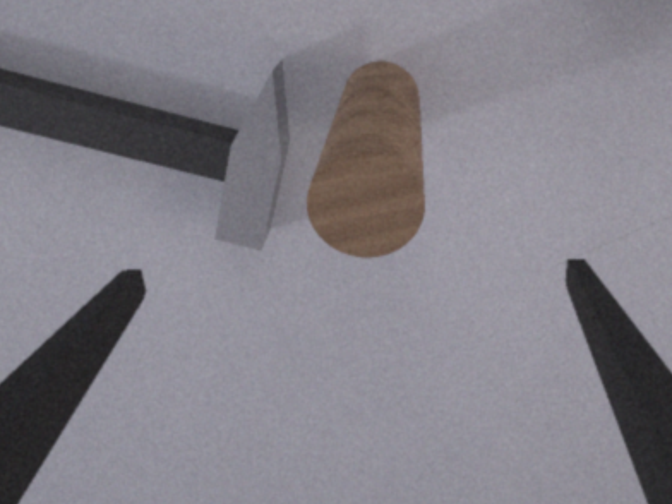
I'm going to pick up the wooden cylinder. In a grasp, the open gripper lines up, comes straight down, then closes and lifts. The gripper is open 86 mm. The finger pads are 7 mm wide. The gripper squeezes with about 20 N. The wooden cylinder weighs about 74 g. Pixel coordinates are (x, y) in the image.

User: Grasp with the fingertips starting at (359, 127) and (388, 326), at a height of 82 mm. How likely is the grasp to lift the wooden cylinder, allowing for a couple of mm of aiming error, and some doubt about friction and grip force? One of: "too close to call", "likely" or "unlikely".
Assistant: unlikely
